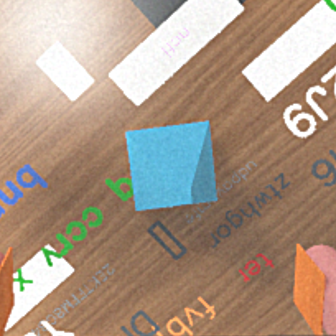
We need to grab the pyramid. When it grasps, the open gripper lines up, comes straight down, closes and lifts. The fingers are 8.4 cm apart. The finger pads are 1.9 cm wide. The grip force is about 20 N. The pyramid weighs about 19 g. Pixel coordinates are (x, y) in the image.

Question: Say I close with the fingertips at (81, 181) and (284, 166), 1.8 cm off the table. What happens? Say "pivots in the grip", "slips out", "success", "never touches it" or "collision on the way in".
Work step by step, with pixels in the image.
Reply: Way in: clear.
The fingers overlap it by 2.1 cm from their tips.
Width at the pads: 2.2 cm
Once gripped, the pads press on it about 20° from head-on.
Weight: about 19 g
Center of mass: (175, 174), 0.2 cm horizontally from the middle of where it's gripped
The pads can hold that.
Answer: success
